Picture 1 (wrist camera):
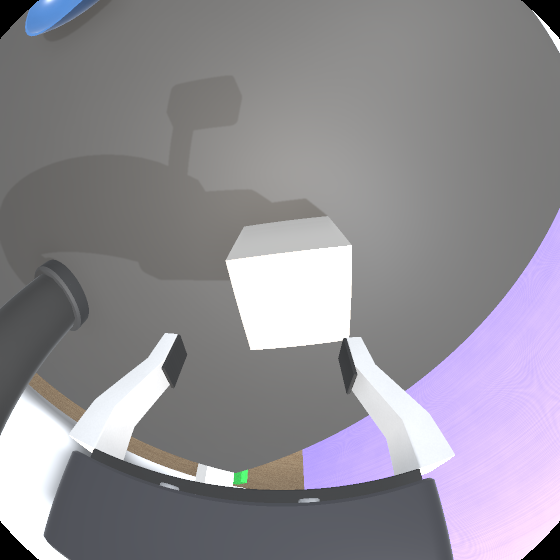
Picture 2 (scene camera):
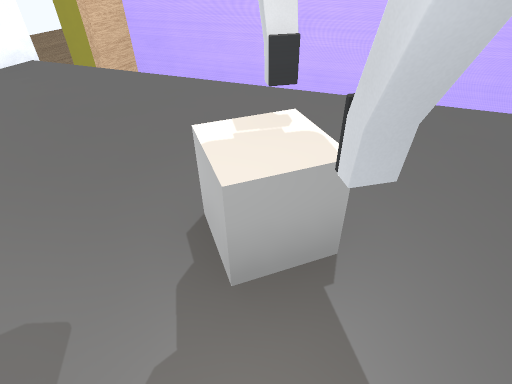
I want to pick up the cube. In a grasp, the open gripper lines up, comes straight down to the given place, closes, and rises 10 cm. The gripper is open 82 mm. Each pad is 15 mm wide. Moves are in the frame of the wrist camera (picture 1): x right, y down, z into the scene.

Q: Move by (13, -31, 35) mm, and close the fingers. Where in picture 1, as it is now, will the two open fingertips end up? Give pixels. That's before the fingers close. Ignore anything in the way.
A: (222, 285) and (347, 285)

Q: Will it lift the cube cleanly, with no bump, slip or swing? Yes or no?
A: Yes
